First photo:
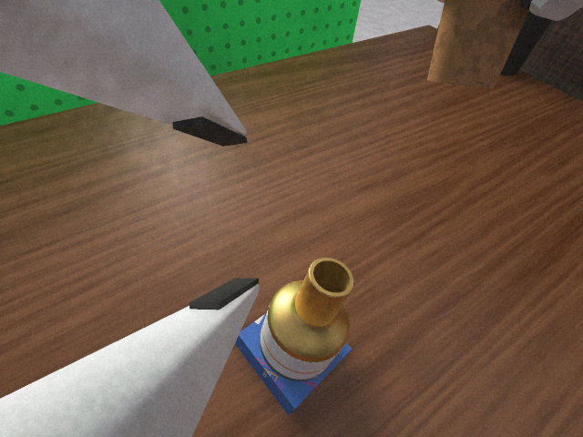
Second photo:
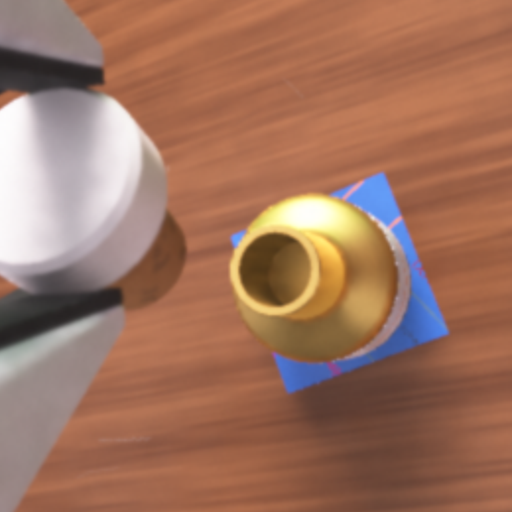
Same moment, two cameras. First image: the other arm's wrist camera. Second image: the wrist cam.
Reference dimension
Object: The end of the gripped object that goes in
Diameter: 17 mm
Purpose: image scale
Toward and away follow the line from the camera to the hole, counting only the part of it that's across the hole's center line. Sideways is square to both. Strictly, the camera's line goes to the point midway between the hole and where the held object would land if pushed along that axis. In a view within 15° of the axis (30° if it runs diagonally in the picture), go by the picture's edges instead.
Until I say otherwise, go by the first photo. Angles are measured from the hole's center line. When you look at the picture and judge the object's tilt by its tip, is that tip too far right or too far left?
The tip is too far right.

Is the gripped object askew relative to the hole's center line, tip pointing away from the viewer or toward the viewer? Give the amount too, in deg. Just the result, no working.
Toward, 10°

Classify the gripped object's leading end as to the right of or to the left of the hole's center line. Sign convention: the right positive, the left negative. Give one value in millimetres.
4.8
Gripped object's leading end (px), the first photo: [459, 83]
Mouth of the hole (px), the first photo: [331, 276]
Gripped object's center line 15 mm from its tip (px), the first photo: [483, 11]
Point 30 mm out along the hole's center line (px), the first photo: [356, 231]
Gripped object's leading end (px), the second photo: [134, 257]
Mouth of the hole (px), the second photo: [274, 269]
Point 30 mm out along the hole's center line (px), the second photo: [235, 260]
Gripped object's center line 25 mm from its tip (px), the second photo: [49, 181]
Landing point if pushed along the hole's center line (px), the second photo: [289, 284]
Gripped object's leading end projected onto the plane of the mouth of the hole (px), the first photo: [341, 280]

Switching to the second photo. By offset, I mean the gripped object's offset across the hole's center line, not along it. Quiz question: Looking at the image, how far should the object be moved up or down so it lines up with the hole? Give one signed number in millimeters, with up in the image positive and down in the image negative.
+3.4 mm
